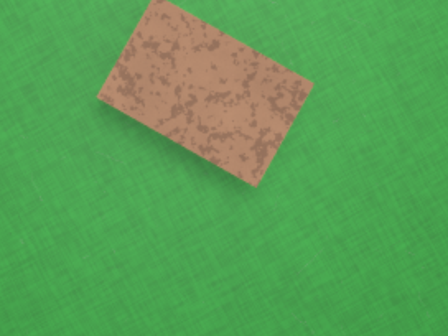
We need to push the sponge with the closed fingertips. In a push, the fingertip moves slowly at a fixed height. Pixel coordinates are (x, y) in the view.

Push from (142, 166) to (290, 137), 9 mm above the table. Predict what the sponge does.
It slides, and turns counterclockwise by about 30° (seen from above).

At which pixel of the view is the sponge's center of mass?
(203, 90)

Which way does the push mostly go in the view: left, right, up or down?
right
